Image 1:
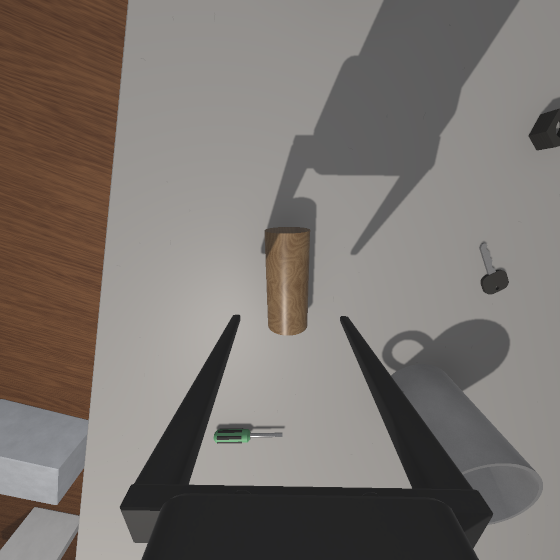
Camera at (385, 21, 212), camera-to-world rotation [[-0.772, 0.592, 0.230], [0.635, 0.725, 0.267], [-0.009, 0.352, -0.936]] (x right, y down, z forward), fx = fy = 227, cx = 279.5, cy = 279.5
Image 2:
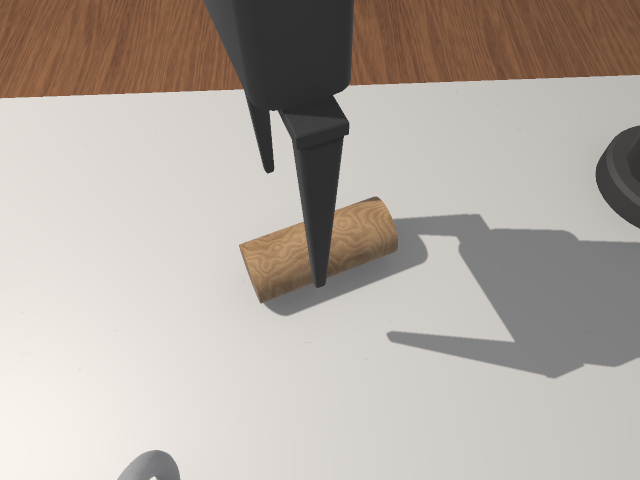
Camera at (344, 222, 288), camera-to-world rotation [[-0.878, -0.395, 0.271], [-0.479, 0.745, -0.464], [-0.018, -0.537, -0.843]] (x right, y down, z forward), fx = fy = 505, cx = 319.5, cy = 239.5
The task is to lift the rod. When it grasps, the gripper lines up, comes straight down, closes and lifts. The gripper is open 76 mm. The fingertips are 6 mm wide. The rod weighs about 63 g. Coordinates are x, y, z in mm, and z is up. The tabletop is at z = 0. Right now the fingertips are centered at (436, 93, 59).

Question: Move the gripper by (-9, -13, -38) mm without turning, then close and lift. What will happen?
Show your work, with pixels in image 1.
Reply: Open fingertips: (245, 280) and (329, 281)
Their height above the table: 21 mm
Way in: clear.
The fingers overlap it by 18 mm from their tips.
Width at the pads: 37 mm
Once gripped, the pads press on it about 5° from head-on.
Weight: about 63 g
Center of mass: (287, 280), 1 mm horizontally from the middle of where it's gripped
The pads can hold that.
Answer: It's held firmly, and lifts cleanly.

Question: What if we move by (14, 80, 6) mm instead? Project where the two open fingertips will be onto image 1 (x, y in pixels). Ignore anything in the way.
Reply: (291, 393) and (381, 394)

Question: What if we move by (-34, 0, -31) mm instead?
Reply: (275, 277) and (364, 278)
